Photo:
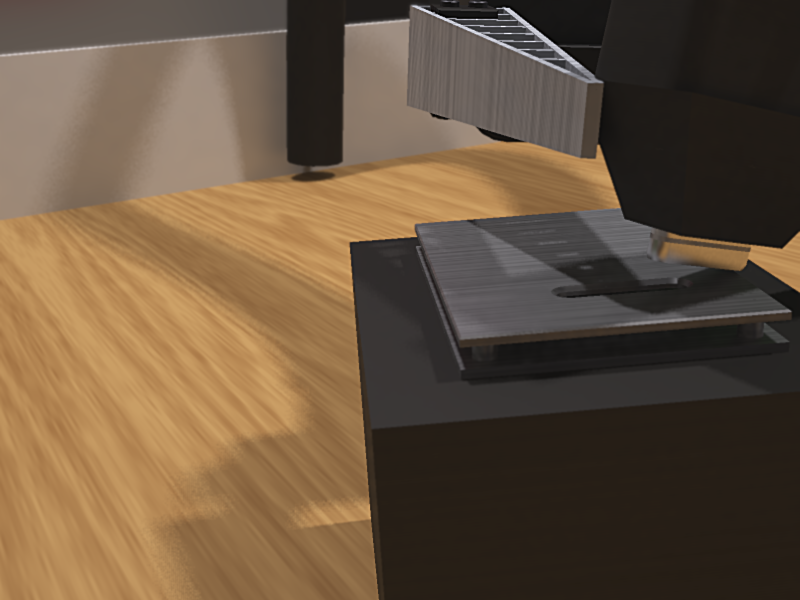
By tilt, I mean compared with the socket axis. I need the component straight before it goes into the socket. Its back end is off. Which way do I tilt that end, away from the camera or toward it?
Toward the camera.

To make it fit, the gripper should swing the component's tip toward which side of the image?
Right

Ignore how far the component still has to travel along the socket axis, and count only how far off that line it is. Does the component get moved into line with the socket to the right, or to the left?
left

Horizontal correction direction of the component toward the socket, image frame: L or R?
L

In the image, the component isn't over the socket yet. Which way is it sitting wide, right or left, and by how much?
Right, 14.9 mm

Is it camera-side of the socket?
No.

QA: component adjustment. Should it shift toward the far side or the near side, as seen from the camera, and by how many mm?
Near side, 6.2 mm

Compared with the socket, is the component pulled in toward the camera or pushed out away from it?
Pushed out
